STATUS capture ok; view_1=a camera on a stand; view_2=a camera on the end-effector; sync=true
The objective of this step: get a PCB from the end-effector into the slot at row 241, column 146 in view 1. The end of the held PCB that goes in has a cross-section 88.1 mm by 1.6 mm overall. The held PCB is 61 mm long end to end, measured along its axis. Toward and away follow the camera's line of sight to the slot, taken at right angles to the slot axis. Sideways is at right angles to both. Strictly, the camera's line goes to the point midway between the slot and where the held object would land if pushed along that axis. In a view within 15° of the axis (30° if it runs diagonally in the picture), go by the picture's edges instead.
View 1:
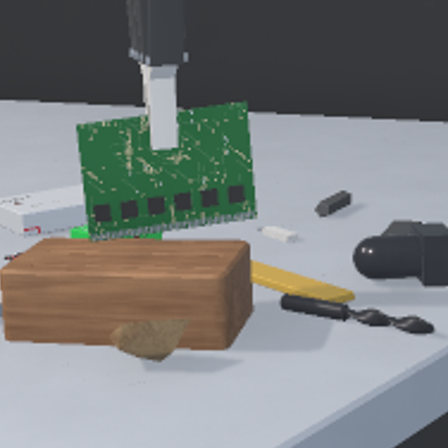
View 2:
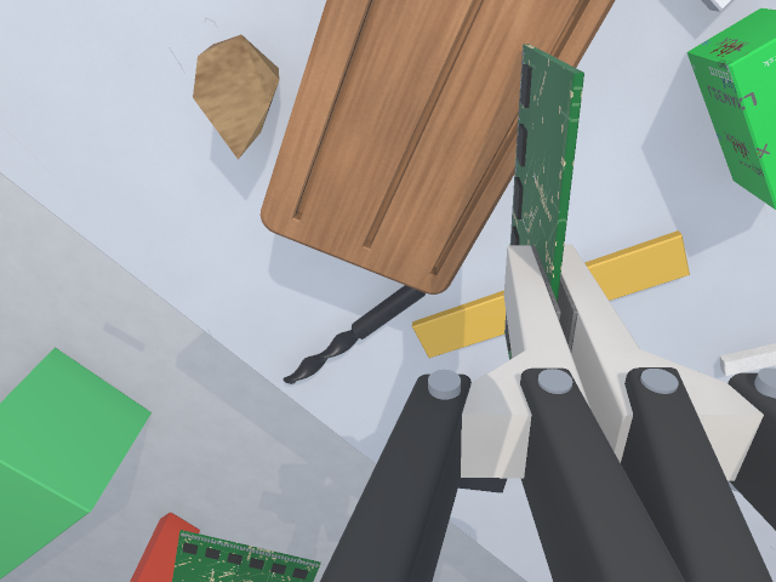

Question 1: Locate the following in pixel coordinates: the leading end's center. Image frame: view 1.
[173, 229]
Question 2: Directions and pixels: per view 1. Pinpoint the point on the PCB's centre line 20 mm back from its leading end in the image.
[170, 192]
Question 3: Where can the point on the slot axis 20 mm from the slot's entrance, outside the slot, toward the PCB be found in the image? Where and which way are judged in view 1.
[144, 203]
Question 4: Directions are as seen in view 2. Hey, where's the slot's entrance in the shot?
[501, 154]
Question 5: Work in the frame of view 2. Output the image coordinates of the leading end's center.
[515, 207]
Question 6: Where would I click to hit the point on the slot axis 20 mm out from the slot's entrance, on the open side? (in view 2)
[510, 178]
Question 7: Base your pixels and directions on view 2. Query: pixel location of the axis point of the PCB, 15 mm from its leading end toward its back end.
[521, 227]
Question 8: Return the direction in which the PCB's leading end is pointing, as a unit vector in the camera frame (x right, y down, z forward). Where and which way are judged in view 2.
[0.10, -0.49, 0.87]
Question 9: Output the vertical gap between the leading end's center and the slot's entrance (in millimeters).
3.5 mm
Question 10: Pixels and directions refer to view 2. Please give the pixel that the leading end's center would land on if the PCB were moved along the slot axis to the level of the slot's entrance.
[513, 203]
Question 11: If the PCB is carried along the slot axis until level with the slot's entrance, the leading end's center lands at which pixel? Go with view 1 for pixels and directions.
[174, 236]
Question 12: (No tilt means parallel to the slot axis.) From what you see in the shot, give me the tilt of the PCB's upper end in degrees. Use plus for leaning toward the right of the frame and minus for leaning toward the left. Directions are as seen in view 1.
-2°
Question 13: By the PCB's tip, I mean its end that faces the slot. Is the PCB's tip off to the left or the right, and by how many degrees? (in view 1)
The right, 2°
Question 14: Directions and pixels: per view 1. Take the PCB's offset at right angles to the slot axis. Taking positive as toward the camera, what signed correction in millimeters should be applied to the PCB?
+7.1 mm
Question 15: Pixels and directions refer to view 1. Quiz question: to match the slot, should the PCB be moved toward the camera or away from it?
Toward it
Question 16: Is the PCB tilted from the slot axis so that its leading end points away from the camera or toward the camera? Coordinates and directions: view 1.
away
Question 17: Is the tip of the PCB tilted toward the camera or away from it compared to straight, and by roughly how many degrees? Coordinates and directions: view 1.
Away from the camera, 2°
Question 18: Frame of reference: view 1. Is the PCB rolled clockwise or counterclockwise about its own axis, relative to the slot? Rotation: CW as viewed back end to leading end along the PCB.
counterclockwise
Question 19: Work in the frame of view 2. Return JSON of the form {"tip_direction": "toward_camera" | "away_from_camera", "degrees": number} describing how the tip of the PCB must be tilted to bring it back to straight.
{"tip_direction": "toward_camera", "degrees": 3}
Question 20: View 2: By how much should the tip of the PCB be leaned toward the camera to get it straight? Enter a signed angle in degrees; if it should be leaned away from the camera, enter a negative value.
3°
